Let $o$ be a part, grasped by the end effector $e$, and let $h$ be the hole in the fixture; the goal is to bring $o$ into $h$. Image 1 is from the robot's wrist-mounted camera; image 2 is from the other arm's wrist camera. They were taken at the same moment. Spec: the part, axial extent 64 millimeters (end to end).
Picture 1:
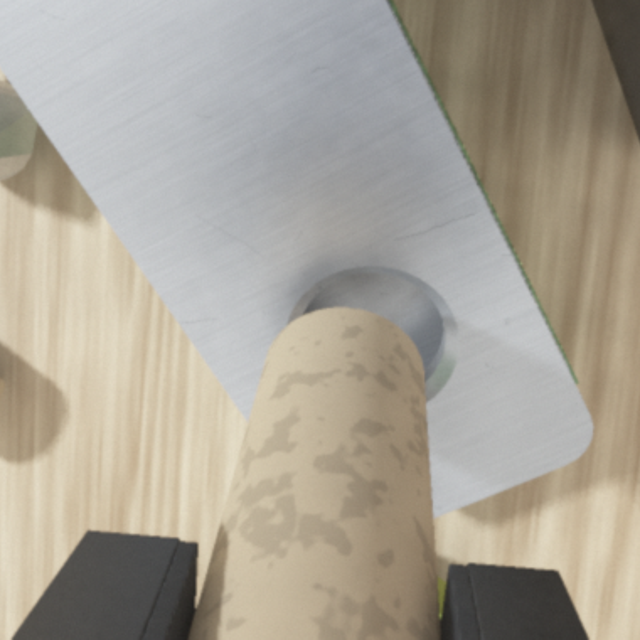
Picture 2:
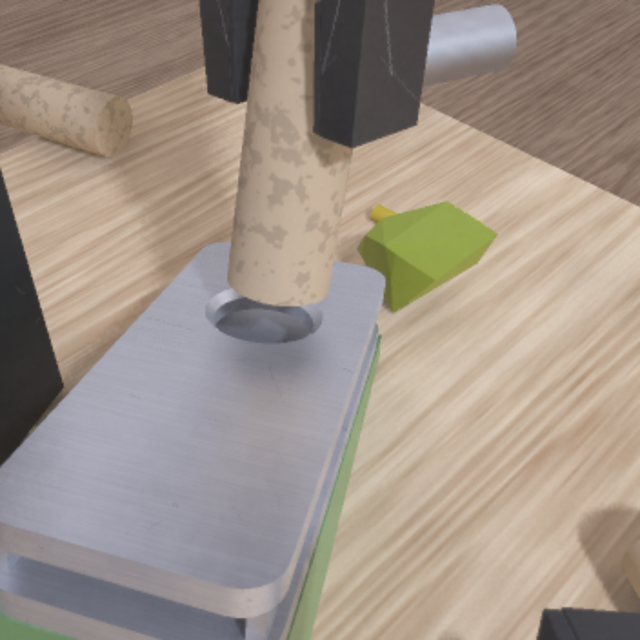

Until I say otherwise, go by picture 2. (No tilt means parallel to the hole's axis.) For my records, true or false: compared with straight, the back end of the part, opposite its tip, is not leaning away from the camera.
False
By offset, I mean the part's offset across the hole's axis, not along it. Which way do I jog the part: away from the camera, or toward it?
away
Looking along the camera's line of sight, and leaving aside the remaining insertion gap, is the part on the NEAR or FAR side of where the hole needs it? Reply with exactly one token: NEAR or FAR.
NEAR
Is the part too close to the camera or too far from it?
Too close
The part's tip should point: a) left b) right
b
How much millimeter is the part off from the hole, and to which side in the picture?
3 mm to the right
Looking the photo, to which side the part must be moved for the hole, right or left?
Left
